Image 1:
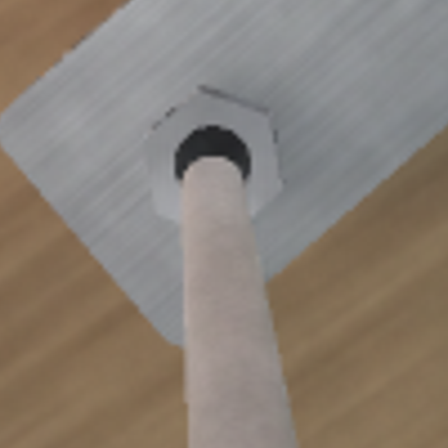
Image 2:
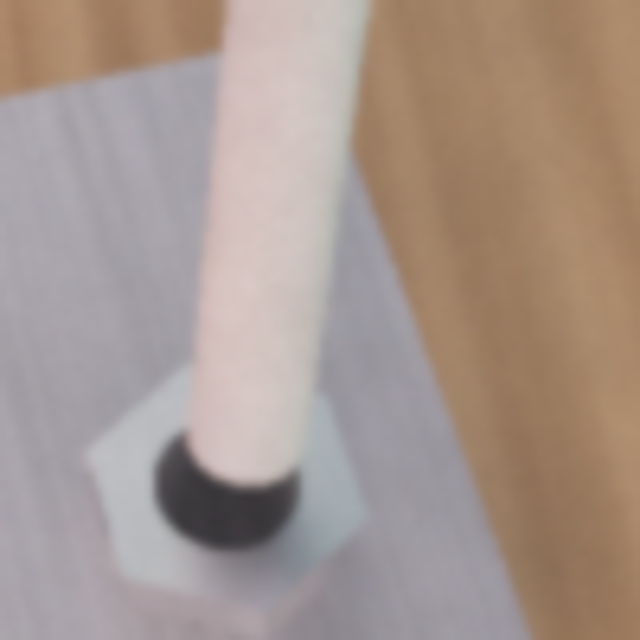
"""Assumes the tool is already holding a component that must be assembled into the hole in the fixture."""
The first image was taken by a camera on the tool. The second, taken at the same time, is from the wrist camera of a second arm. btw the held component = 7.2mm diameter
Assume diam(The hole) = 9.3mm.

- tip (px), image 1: (212, 187)
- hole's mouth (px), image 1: (212, 164)
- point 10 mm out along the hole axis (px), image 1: (205, 187)
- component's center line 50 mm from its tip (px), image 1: (232, 362)
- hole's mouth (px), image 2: (226, 483)
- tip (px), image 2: (247, 433)
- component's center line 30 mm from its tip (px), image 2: (286, 103)
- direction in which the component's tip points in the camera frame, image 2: [-0.06, 0.72, 0.70]
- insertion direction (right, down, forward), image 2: [-0.01, 0.65, 0.76]
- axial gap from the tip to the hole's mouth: 6.2 mm
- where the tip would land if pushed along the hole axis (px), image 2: (244, 484)
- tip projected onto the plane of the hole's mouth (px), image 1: (216, 173)
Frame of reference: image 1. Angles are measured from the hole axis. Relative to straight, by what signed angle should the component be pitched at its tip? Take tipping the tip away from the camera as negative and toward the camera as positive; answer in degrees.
+2°
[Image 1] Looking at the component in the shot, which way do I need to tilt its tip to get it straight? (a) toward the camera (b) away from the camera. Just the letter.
a
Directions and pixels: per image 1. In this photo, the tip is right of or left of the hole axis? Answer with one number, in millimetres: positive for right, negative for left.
0.7
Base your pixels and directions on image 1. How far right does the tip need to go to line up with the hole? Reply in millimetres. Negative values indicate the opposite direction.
-0.7
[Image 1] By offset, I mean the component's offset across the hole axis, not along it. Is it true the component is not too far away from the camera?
No
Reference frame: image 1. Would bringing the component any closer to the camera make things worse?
No
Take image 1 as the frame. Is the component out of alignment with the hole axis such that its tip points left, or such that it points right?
left
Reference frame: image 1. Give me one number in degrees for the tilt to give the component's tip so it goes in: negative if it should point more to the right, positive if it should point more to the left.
-6°
